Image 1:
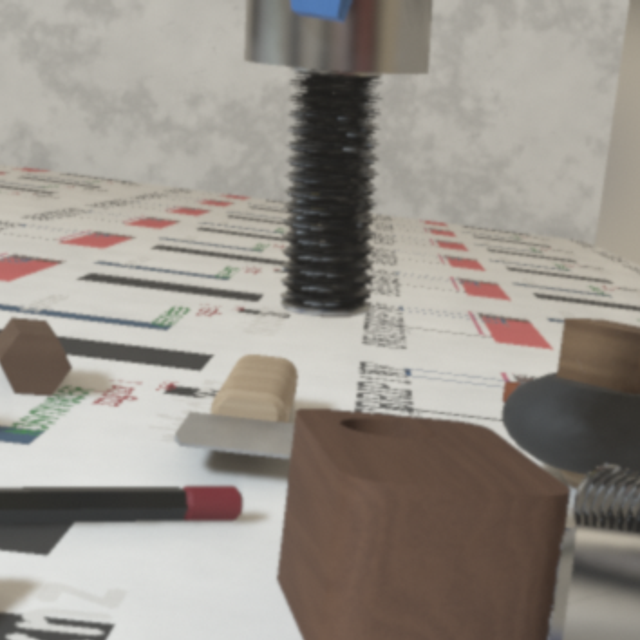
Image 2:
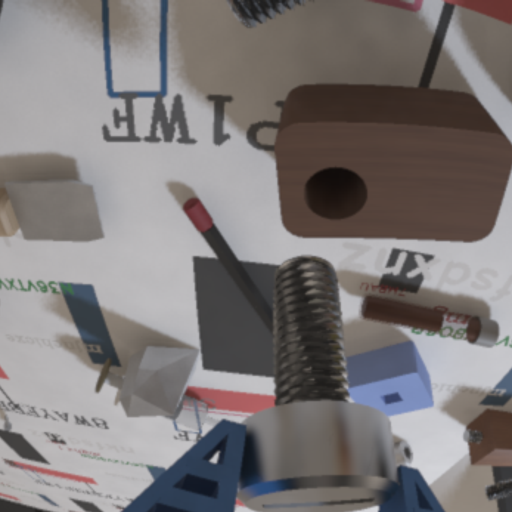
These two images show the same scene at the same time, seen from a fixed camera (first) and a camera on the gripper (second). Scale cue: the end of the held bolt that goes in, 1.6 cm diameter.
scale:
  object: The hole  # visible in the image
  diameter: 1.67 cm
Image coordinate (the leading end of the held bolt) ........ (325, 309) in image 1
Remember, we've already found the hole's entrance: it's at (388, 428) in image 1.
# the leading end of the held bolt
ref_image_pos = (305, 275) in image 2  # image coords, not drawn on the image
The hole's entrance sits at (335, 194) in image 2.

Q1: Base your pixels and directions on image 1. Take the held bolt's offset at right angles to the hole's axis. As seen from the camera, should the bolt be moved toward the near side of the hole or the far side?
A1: near
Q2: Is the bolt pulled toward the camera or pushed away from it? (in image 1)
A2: pushed
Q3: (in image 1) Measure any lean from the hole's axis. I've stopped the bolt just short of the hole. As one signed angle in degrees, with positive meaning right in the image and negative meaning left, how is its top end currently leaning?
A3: -3.7°
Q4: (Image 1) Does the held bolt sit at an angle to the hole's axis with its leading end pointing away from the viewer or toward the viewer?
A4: away
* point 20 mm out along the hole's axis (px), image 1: (402, 312)
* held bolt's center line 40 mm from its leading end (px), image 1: (336, 71)
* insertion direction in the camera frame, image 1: [-0.13, 0.98, 0.15]
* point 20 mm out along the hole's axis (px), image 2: (336, 242)
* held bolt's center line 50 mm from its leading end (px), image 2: (316, 477)
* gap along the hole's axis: 18.5 mm
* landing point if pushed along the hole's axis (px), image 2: (308, 230)
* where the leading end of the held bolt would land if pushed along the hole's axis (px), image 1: (313, 414)
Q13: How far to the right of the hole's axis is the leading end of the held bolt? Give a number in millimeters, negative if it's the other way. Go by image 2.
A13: -7.1
